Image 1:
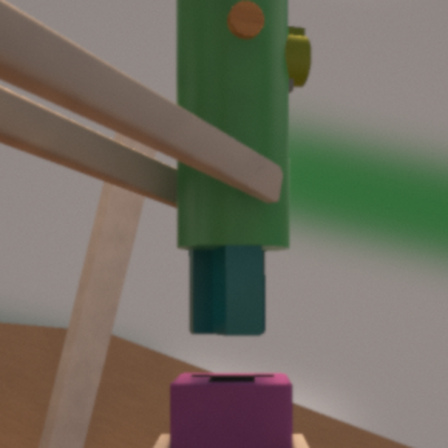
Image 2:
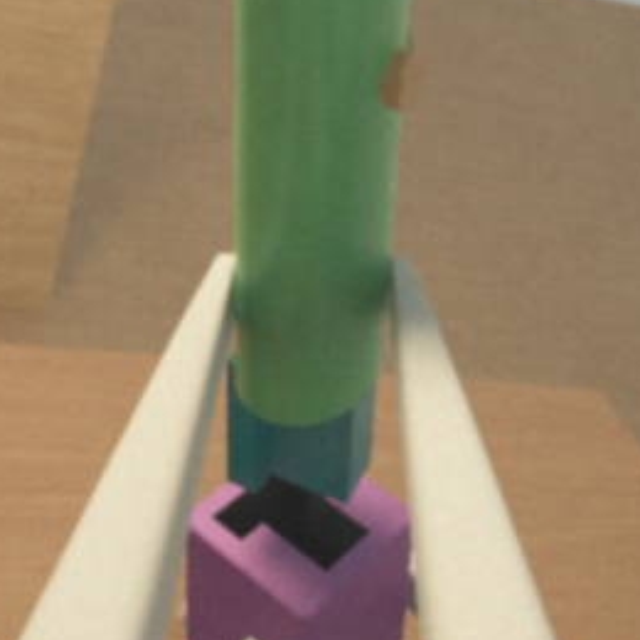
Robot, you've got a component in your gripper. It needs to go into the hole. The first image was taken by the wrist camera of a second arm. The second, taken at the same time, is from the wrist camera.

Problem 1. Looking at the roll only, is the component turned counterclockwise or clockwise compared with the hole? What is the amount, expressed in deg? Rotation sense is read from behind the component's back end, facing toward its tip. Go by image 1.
16° counterclockwise
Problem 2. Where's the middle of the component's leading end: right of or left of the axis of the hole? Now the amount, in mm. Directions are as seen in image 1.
0.5 mm right
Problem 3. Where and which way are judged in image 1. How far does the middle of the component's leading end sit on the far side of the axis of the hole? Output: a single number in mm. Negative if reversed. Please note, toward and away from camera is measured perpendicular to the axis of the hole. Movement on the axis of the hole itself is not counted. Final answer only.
-0.3
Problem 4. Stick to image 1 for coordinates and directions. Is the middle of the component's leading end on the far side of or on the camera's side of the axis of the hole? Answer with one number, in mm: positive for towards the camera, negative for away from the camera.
0.3
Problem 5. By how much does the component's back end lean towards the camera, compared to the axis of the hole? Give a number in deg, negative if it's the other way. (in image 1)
0
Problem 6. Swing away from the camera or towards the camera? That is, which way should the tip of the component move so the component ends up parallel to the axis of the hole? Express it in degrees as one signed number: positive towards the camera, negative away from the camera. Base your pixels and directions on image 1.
0
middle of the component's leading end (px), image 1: [234, 334]
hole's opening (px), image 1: [232, 378]
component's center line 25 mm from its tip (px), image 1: [233, 220]
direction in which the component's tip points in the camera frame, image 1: [0.00, 1.00, -0.02]
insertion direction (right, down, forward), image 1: [0.00, 1.00, -0.02]
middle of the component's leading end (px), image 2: [306, 465]
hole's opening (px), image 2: [300, 515]
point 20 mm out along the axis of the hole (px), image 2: [305, 409]
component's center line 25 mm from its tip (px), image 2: [311, 326]
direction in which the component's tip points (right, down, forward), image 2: [-0.03, 0.91, 0.42]
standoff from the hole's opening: 9.5 mm
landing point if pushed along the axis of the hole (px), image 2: [304, 514]
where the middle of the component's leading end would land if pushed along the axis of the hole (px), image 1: [234, 378]
